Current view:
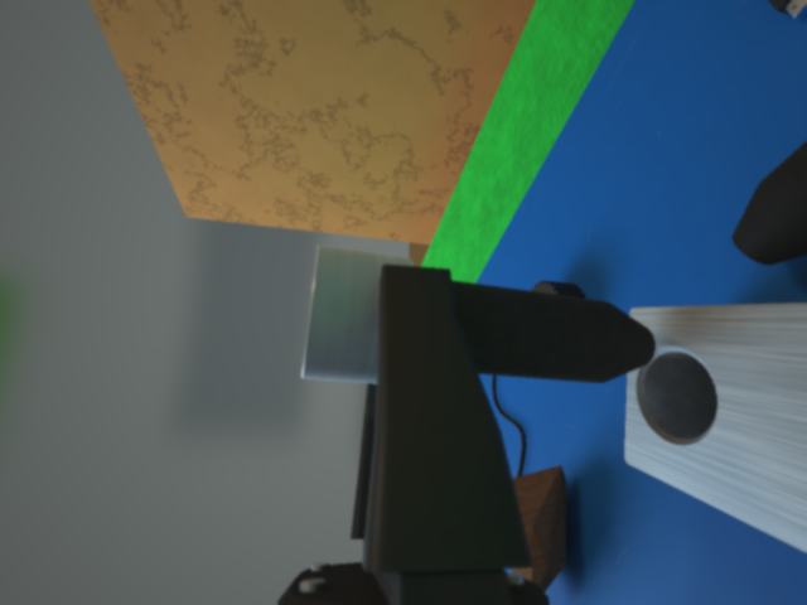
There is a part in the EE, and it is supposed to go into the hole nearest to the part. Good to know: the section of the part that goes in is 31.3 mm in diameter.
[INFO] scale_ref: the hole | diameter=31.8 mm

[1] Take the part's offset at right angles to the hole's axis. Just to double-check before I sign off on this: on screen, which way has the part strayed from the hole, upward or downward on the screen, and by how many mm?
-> Upward, 17 mm
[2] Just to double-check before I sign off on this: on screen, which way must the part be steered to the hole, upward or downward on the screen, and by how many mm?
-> Downward, 17 mm
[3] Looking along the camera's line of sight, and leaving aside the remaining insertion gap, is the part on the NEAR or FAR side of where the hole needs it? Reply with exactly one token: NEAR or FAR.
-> FAR
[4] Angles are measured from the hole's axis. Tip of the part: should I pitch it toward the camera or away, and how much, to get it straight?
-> Toward, 3.5°
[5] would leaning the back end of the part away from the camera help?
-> yes
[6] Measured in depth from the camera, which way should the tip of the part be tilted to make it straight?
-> Toward the camera
